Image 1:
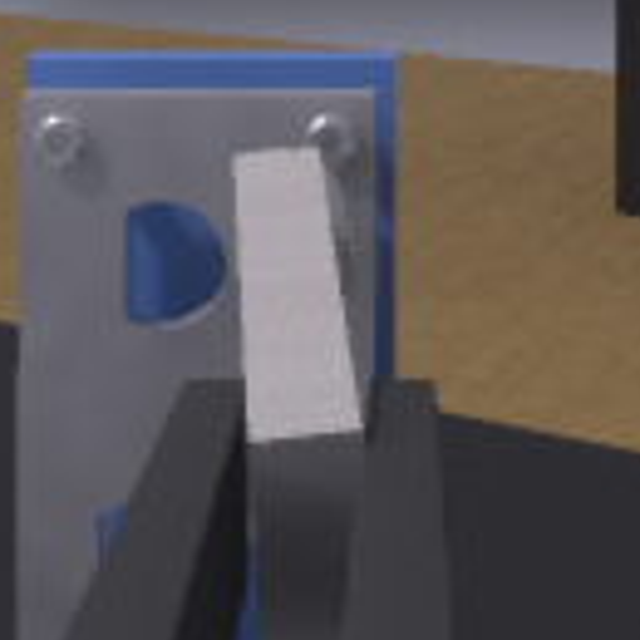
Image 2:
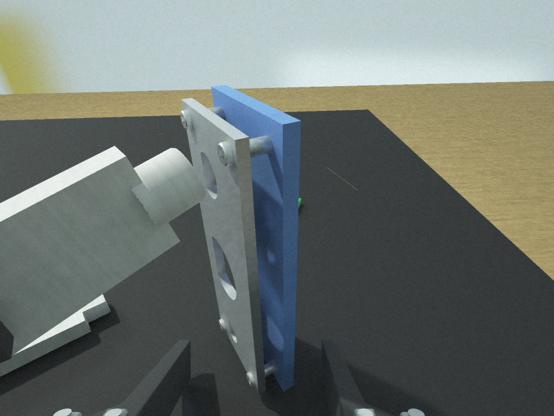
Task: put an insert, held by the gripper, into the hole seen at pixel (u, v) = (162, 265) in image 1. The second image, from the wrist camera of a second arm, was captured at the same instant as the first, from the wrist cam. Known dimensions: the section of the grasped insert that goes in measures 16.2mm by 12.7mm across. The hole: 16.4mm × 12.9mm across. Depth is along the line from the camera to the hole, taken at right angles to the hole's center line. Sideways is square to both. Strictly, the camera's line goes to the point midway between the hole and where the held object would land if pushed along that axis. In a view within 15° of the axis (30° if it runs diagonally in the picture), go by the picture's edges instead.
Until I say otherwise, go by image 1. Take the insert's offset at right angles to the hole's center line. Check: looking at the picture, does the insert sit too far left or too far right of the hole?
Too far right

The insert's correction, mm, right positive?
-10 mm

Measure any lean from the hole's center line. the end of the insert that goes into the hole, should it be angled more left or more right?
right

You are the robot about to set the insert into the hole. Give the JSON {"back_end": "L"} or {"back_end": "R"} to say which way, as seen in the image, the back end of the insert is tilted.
{"back_end": "R"}

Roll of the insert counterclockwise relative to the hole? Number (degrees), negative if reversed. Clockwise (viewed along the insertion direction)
+2

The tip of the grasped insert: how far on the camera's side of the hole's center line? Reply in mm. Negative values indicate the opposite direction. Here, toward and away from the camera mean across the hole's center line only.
+16

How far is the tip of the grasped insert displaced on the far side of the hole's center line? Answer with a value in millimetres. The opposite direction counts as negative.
-16

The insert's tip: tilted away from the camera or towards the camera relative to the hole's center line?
Towards
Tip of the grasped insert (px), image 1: (276, 206)
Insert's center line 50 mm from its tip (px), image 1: (302, 486)
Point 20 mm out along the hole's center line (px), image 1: (132, 321)
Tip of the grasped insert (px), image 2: (189, 173)
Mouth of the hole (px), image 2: (208, 175)
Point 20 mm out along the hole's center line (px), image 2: (147, 191)
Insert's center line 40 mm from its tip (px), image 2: (39, 262)
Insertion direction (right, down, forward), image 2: [0.86, -0.29, 0.43]
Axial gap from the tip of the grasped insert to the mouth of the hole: 10 mm
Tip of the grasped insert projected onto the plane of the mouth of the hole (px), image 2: (221, 165)
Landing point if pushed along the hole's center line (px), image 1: (283, 185)
